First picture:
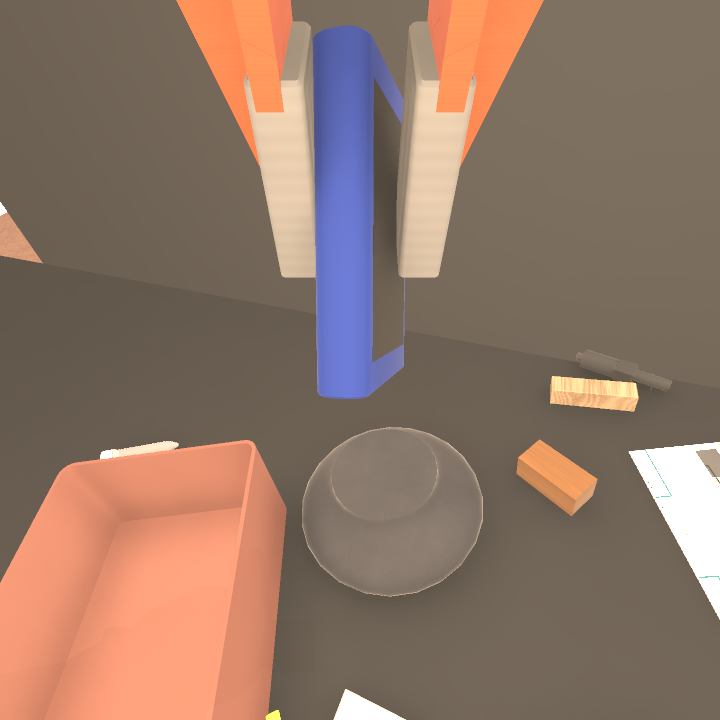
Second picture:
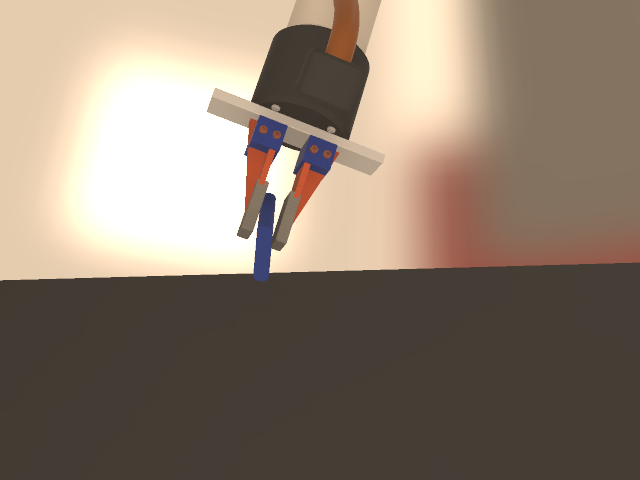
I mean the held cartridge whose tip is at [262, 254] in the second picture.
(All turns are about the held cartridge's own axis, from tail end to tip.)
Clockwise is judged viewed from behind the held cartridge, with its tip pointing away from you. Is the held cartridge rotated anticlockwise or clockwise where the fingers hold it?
clockwise
